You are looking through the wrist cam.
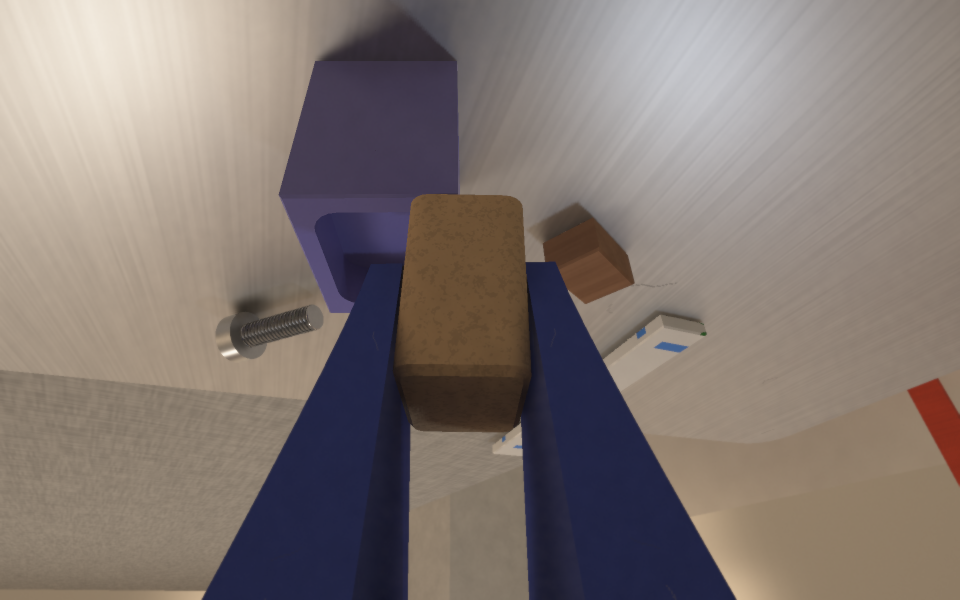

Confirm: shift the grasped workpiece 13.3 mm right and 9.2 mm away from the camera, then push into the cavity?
Not yet. That move goes the wrong way. Shift the grasped workpiece 13.3 mm left and 9.2 mm away from the camera. Then slide it straight in.
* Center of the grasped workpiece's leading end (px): (467, 239)
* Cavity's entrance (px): (384, 263)
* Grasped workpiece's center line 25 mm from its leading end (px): (463, 389)
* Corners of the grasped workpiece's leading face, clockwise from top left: (416, 193), (516, 195), (507, 276), (427, 275)
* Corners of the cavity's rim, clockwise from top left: (307, 212), (436, 211), (443, 303), (343, 304)
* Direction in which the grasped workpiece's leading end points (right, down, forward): [0.01, -0.84, 0.54]
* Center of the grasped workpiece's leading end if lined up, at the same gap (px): (383, 271)
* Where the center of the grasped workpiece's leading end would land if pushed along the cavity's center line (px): (467, 232)
